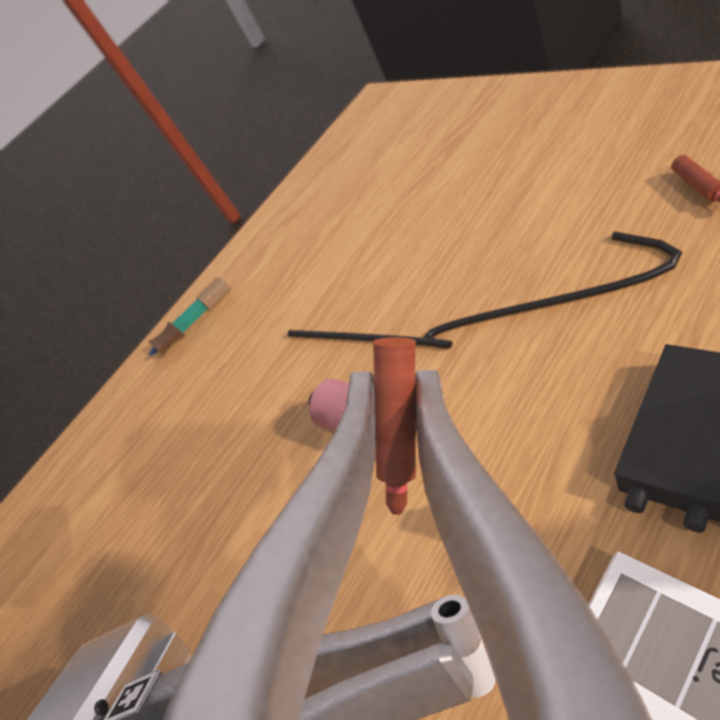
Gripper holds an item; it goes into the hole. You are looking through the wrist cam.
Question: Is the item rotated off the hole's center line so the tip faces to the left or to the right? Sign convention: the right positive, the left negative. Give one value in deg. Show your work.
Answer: Tip at (396, 512)
30 mm back along its center line: (394, 394)
If it were straight, that would be at (355, 404)
The difference has a component of 40.9 px to the right
At about 4.32 px/mm, that's 40.9 / 4.32 = 9.5 mm
Its tail end leans asin(9.5 / 30) = 18° that way, so its tip points to the left
Final answer: -18
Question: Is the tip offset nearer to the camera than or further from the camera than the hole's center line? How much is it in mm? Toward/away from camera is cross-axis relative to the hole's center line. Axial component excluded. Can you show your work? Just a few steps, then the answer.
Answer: Tip at (396, 512), hole at (449, 608)
Gap along the axis ≈ 25.6 mm
Pushed straight in, it lands at (428, 595)
Its miss has a component of 20.0 px further from the camera
Scale that way ≈ 2.71 px/mm
Offset = 20.0 / 2.71 = 7.4 mm
Final answer: 7.4 mm further
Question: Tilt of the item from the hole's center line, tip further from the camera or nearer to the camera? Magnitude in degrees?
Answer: 2 degrees nearer
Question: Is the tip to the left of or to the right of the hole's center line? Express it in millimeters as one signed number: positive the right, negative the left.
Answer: -3.7
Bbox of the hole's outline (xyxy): [438, 600, 460, 617]
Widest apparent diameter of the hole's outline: 23 px
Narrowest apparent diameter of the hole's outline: 16 px
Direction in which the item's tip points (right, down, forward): [0.03, 0.97, 0.24]
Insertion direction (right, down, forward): [0.34, 0.90, 0.29]
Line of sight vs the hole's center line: 50 degrees
